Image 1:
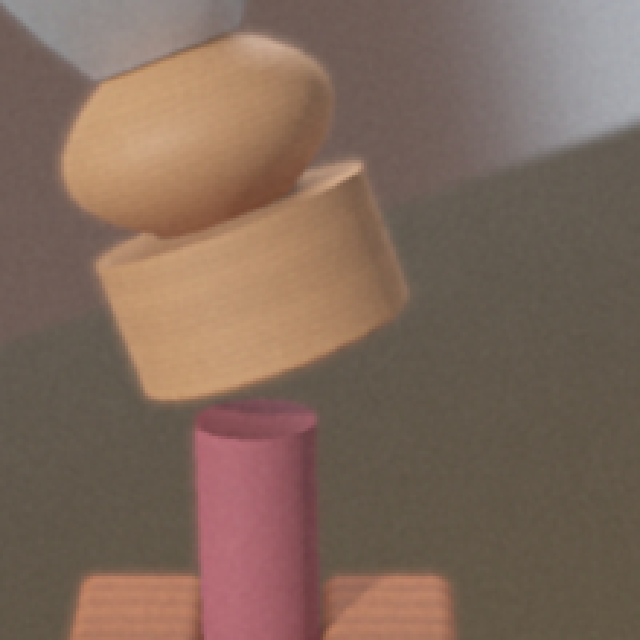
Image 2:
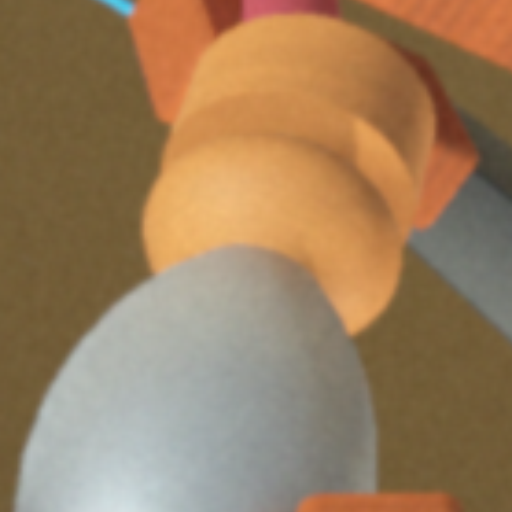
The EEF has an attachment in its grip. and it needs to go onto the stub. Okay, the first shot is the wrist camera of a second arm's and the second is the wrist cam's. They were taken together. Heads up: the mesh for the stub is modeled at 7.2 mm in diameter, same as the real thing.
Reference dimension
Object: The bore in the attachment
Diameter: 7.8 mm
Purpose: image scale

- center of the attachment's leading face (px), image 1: (277, 345)
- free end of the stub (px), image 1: (255, 419)
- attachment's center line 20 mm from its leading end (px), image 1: (154, 19)
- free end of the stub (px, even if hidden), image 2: (299, 98)
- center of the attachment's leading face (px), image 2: (311, 110)
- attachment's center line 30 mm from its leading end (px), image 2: (209, 446)
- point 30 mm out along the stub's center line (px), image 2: (320, 328)
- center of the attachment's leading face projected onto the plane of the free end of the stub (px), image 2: (308, 81)
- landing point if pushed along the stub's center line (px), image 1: (279, 418)
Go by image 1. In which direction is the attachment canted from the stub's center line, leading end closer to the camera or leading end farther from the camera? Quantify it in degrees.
closer, 5°
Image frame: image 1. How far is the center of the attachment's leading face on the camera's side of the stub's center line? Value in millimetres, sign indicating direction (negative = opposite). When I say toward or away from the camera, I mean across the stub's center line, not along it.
0.0
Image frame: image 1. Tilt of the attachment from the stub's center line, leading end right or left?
right
